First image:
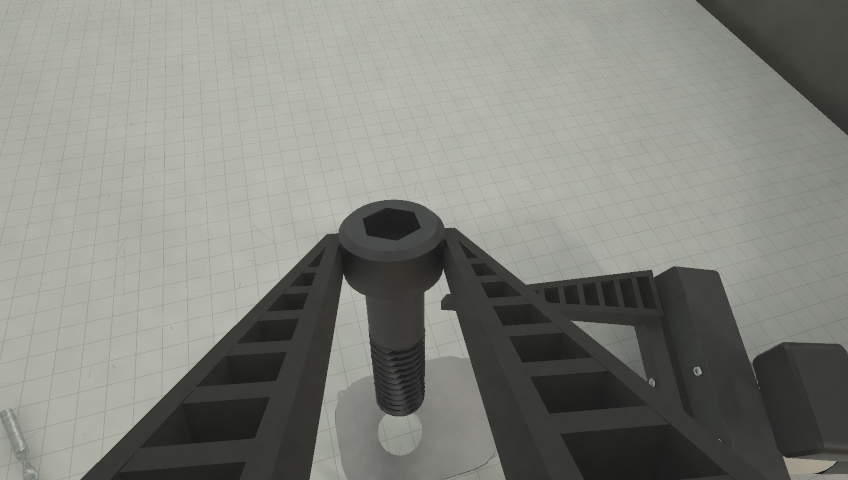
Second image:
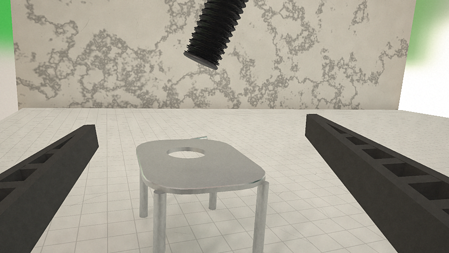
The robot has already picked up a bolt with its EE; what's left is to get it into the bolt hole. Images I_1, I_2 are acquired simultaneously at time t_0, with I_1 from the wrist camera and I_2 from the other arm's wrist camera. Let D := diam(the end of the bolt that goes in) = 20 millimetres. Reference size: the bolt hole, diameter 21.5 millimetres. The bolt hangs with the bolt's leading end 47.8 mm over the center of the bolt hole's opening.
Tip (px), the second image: (200,62)
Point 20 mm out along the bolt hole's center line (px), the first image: (401,423)
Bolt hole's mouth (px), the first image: (400,430)
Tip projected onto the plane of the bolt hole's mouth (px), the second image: (196,152)

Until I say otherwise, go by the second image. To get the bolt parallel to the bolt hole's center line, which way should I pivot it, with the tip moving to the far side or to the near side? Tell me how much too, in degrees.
Far side, 3.3 degrees

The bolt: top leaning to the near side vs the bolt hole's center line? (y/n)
No
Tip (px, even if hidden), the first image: (400,395)
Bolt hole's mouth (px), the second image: (186,152)

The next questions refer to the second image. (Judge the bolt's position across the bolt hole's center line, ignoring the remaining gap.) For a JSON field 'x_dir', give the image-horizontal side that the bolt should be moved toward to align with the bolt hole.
left

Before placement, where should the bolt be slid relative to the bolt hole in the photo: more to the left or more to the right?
It should be slid more to the left.
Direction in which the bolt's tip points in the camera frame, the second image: [-0.41, 0.91, 0.08]

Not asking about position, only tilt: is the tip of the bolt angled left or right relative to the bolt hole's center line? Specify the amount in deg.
Left, 21.5 degrees
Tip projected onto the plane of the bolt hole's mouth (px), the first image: (398,419)

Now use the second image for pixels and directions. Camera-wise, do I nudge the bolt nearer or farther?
nearer

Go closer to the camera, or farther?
Closer.
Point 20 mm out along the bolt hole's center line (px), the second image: (188,115)
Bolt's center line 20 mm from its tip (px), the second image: (216,26)
